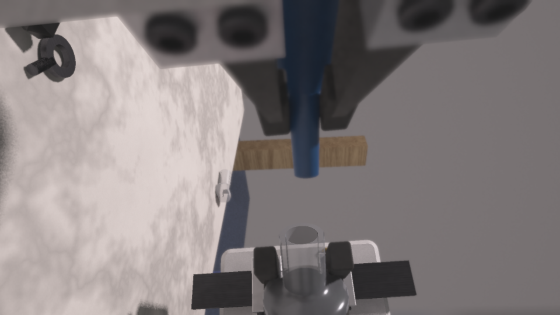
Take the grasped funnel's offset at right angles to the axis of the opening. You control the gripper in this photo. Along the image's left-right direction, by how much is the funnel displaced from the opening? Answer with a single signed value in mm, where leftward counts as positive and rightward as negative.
-3.0 mm
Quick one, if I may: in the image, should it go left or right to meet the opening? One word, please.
left
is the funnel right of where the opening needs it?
yes
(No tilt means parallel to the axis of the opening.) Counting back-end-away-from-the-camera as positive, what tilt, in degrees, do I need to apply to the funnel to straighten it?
-2.9 degrees
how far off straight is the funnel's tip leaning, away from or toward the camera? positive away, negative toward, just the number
-2.9°
